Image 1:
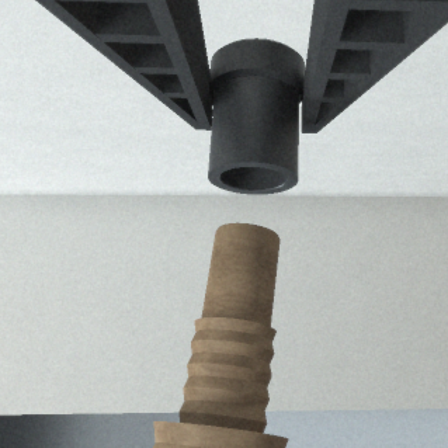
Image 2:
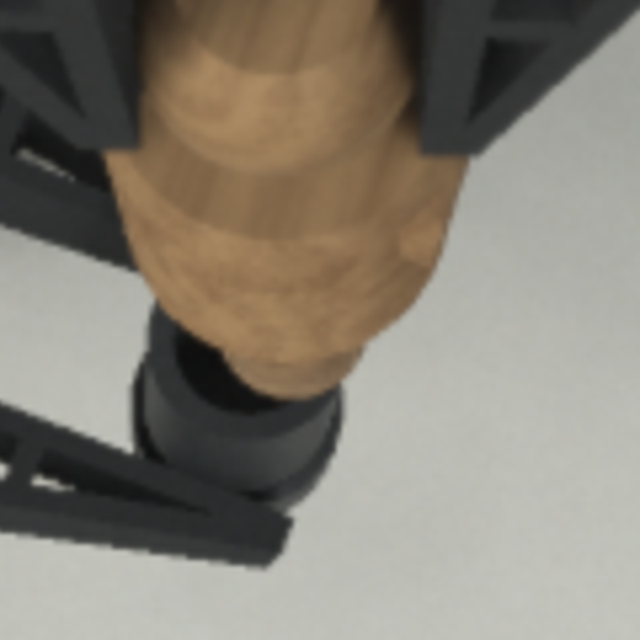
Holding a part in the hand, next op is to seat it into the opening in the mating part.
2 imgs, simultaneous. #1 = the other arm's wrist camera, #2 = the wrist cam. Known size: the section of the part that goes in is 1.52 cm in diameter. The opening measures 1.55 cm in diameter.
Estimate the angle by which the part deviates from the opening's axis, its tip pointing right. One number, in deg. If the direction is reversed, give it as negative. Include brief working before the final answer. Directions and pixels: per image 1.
Tip at [248, 234]
30 mm back along its center line: [229, 372]
If it were straight, that would be at [241, 373]
The difference has a component of 12.5 px left
At about 4.78 px/mm, that's 12.5 / 4.78 = 2.6 mm
Its tail end leans asin(2.6 / 30) = 5° that way, so its tip points right
Final answer: 5
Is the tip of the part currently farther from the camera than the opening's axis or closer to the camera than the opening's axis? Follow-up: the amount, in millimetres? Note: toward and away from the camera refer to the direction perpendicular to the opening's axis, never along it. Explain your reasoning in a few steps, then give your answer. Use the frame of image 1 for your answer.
Image 1: tip at [248, 234], opening at [253, 179]
Image 2: tip at [293, 325], opening at [248, 341]
Let g be the gap along the axis, d the offset away from image 1's camera, and s the offset to the right in image 1
s ≈ -0.6 mm
In image 1 it looks 12.7 mm out along the axis: 0.94 g + 0.35 d = 12.7
In image 2 it looks 4.2 mm across the axis (right is positive): 0.98 d + 0.19 s = 4.2
Solving: g = 11.9 mm, d = 4.4 mm
Final answer: 4.4 mm farther
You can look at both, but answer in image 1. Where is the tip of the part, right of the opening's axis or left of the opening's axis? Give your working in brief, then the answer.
Tip at [248, 234], opening at [253, 179]
Gap along the axis ≈ 11.9 mm
Pushed straight in, it lands at [250, 185]
Its miss has a component of 2.6 px left
Scale that way ≈ 4.19 px/mm
Offset = 2.6 / 4.19 = 0.6 mm
Final answer: Left
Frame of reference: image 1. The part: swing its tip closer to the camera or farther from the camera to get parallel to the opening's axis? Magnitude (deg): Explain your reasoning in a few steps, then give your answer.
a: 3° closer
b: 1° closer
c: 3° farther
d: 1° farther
If it were straight, the part would be seen about 74° from end-on
It's seen about 71° from end-on
Its tail end leans 74 - 71 = 3° closer to the camera, so its tip points farther from the camera
Final answer: a
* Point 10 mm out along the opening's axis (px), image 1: [251, 220]
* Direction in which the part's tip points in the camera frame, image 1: [0.11, -0.86, 0.50]
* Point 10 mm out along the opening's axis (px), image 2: [253, 310]
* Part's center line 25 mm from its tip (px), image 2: [289, 255]
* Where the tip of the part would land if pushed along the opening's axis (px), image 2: [285, 360]
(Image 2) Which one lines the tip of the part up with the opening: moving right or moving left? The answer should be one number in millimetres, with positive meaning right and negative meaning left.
-4.2
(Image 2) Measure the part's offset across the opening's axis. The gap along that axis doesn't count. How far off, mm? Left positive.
-4.2 mm
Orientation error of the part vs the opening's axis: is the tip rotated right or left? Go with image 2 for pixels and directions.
Right
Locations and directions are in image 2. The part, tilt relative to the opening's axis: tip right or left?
Right
